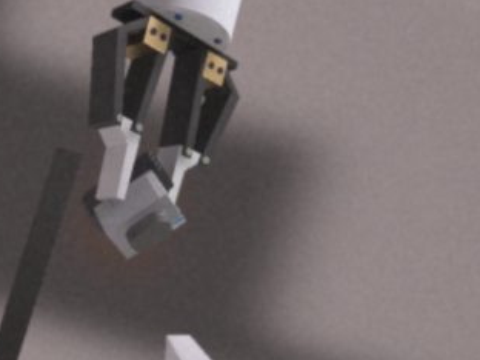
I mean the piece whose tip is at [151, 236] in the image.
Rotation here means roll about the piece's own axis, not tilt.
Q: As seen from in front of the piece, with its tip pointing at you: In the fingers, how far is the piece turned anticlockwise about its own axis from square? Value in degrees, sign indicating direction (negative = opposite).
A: -24.4
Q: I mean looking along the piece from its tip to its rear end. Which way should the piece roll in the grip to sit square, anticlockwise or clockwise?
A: anticlockwise
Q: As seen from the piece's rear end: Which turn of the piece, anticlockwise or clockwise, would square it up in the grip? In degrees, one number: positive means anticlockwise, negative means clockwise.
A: -24.4
